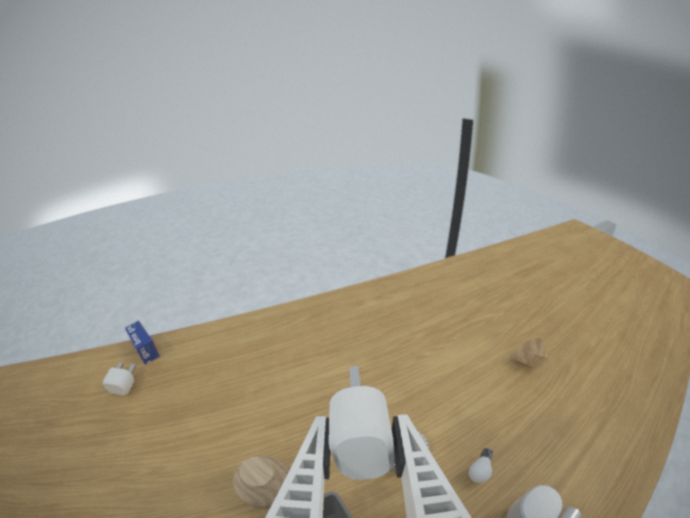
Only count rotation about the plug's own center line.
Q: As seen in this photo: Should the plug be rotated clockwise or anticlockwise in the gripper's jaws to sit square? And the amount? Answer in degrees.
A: clockwise, 9.1°
